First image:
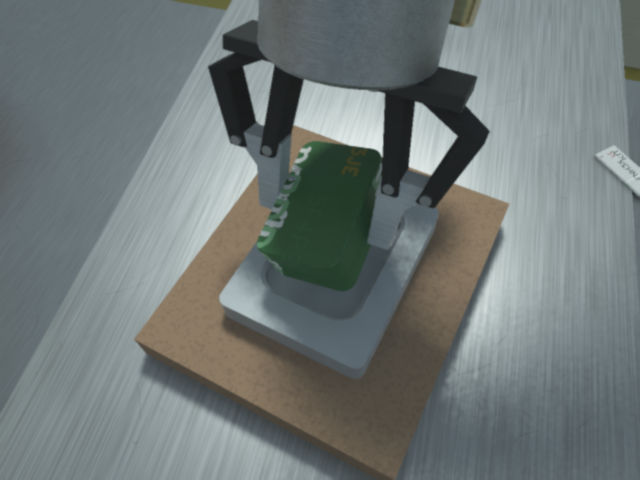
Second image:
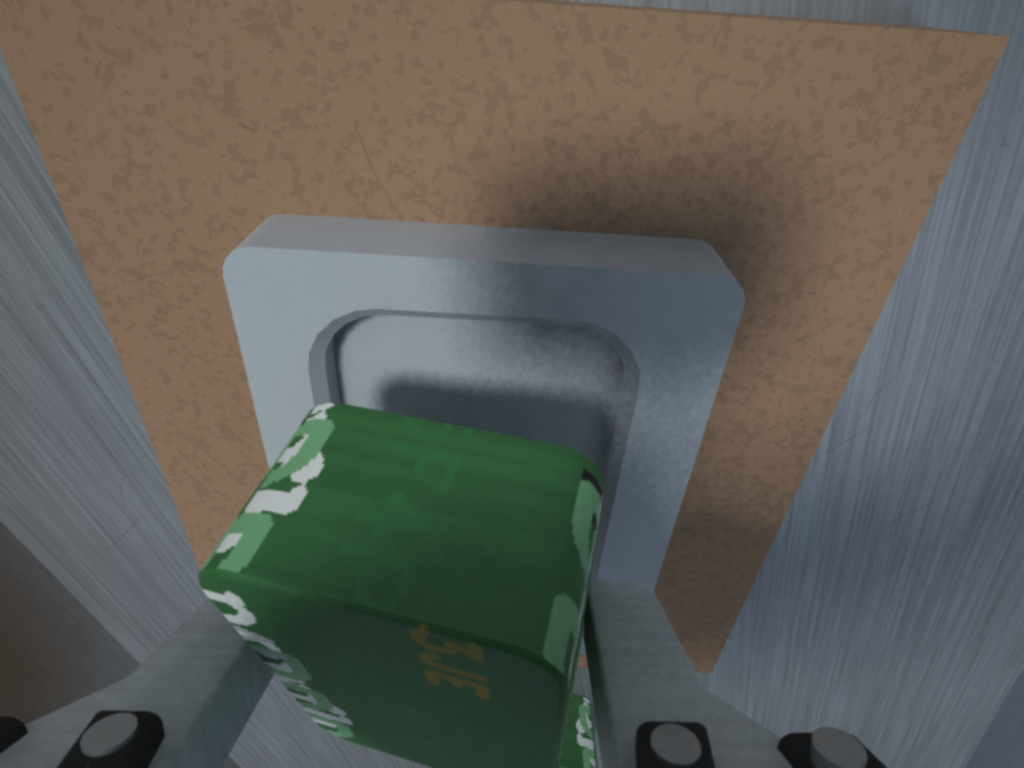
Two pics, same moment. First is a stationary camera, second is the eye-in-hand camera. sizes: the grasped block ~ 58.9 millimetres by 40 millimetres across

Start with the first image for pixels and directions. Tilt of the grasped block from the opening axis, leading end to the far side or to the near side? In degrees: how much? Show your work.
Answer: Leading end at [335, 227]
20 mm back along its center line: [321, 204]
If it were straight, that would be at [335, 201]
The difference has a component of 2.1 px to the near side
At about 1.87 px/mm, that's 2.1 / 1.87 = 1.1 mm
Its back end leans asin(1.1 / 20) = 3° that way, so its leading end points to the far side
So: 3° to the far side
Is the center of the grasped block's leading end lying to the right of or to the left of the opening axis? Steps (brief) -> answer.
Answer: Leading end at [335, 227], opening at [334, 246]
Gap along the axis ≈ 14.1 mm
Pushed straight in, it lands at [336, 243]
Its miss has a component of 1.5 px right
Scale that way ≈ 2.06 px/mm
Offset = 1.5 / 2.06 = 0.7 mm
So: right
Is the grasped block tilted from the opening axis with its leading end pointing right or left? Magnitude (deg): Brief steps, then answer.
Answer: Leading end at [335, 227]
20 mm back along its center line: [321, 204]
If it were straight, that would be at [335, 201]
The difference has a component of 13.7 px left
At about 2.31 px/mm, that's 13.7 / 2.31 = 5.9 mm
Its back end leans asin(5.9 / 20) = 17° that way, so its leading end points right
So: 17° right
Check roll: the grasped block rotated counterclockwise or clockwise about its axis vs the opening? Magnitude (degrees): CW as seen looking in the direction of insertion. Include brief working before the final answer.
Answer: Across its leading end, its midline runs from [312, 282] to [358, 175]
Matched to the opening, that would run from [308, 281] to [361, 176]
So it's rolled about 4° counterclockwise
So: 4° counterclockwise
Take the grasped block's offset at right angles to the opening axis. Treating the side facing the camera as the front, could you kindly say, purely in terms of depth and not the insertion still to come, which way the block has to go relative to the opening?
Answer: Toward the front
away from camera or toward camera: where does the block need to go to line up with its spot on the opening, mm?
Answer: toward camera, 1.7 mm
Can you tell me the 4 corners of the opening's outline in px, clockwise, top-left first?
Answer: [322, 180], [407, 213], [348, 323], [257, 281]
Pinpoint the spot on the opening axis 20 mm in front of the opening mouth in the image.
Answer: [334, 222]
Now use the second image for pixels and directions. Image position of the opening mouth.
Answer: [471, 489]
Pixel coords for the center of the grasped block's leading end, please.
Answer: [465, 545]
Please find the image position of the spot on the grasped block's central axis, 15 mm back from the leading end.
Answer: [431, 638]
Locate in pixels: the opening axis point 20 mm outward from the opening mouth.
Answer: [462, 584]
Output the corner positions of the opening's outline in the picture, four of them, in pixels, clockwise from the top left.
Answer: [313, 317], [637, 335], [580, 607], [355, 597]
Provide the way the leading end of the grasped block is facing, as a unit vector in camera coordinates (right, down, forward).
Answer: [0.26, -0.68, 0.68]
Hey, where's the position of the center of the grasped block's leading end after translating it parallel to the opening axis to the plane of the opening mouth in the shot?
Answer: [471, 481]
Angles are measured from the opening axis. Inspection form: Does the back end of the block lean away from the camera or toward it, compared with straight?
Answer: The back end leans 12° away from the camera.
